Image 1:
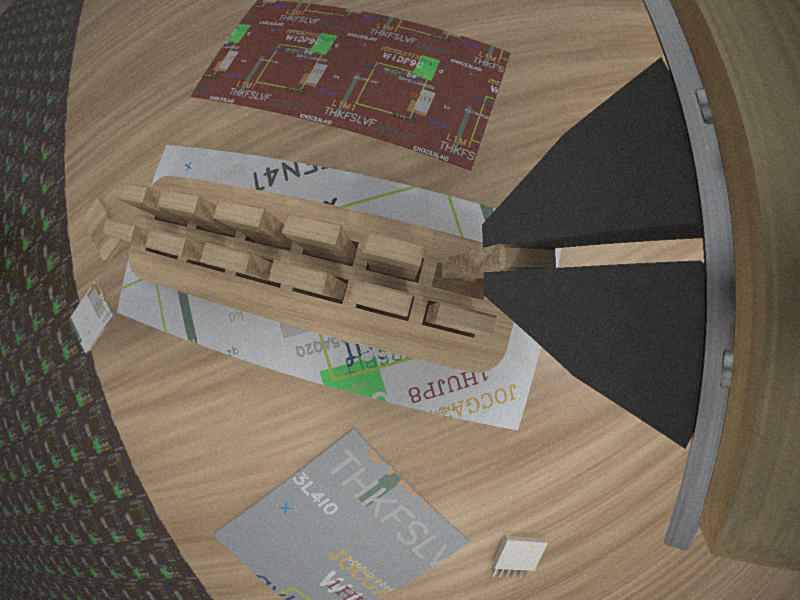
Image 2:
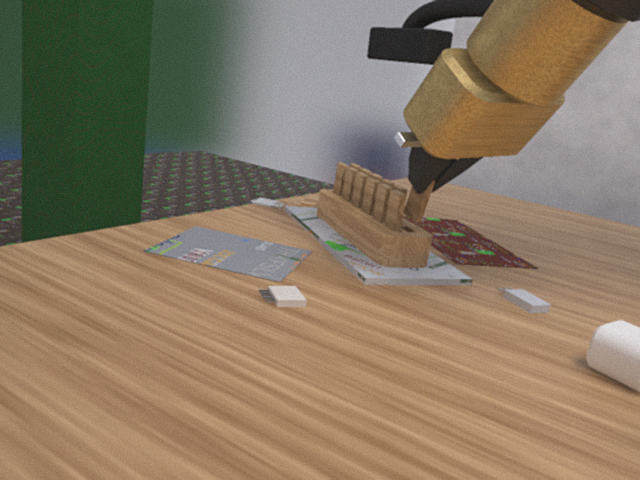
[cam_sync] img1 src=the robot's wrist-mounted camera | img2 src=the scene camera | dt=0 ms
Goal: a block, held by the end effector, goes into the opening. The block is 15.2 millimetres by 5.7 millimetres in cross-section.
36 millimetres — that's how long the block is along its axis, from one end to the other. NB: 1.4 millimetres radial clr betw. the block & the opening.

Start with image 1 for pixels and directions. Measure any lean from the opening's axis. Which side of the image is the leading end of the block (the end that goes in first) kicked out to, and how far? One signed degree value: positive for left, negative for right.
14°
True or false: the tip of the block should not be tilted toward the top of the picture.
True
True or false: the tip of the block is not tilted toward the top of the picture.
False
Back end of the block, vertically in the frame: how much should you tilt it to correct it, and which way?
3°, up
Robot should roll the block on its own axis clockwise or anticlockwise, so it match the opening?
clockwise
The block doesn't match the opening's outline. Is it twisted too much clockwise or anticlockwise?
anticlockwise
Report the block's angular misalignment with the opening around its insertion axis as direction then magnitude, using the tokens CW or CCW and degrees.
CCW 16
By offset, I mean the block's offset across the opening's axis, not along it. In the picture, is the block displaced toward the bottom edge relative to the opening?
No
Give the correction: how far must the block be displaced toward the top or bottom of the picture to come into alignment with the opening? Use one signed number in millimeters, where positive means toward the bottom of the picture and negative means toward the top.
+3.0 mm
